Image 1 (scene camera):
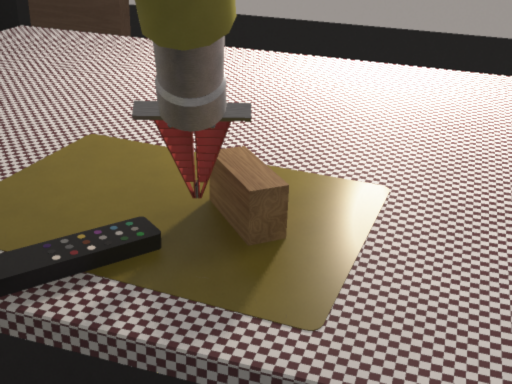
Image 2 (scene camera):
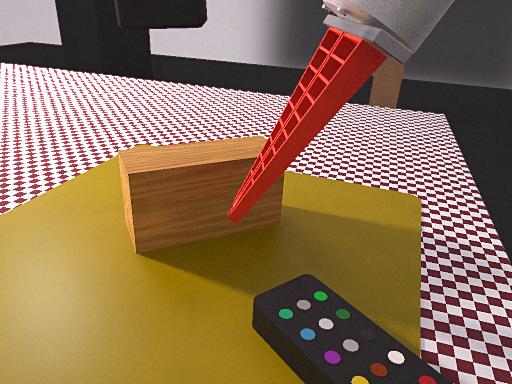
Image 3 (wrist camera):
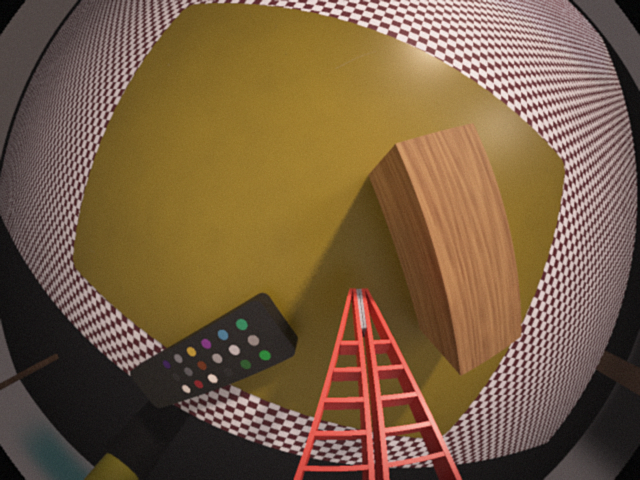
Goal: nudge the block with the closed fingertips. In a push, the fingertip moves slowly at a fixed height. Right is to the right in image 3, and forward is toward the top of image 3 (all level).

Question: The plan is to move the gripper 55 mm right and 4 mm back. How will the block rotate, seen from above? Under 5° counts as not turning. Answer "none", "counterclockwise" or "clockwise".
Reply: counterclockwise

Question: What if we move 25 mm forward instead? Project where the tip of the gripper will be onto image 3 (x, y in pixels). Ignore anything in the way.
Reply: (359, 240)

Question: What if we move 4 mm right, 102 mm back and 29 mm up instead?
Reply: (358, 471)

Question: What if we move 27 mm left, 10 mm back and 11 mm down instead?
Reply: (303, 305)
